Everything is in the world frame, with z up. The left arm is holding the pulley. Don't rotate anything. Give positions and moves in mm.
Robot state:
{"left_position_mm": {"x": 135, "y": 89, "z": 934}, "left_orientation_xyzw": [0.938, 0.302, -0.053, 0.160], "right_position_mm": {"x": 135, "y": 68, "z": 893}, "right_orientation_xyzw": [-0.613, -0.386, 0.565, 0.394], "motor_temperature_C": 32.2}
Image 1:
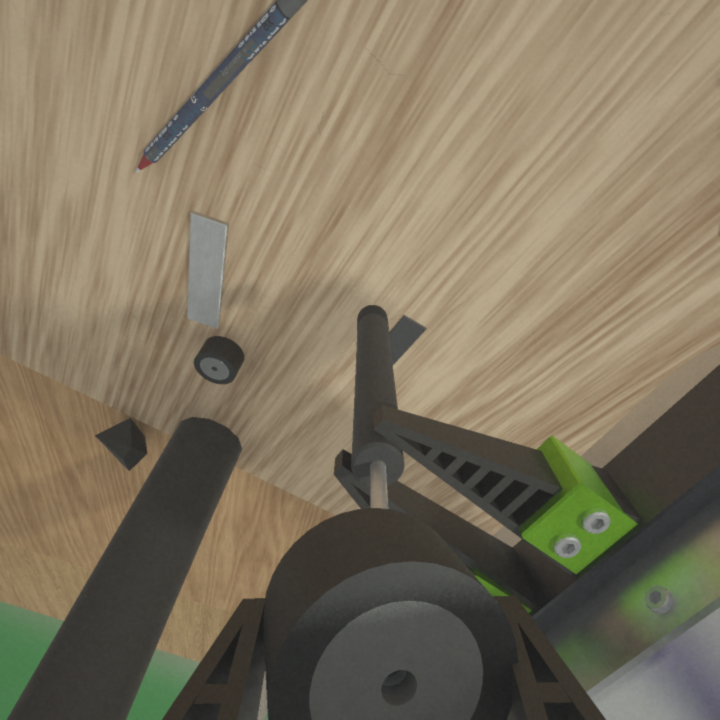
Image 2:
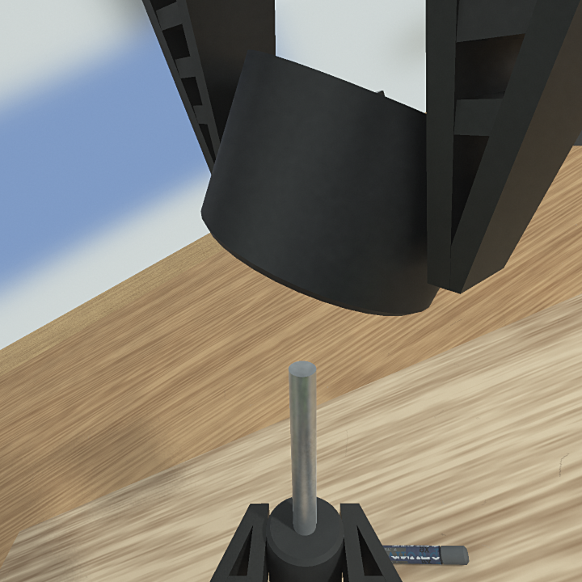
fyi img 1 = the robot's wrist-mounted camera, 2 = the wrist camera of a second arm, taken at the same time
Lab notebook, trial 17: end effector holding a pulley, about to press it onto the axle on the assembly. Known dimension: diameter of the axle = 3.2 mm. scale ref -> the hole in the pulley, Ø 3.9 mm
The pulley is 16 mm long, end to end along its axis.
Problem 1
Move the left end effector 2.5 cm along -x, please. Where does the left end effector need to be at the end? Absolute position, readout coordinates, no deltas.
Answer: {"x": 110, "y": 89, "z": 934}
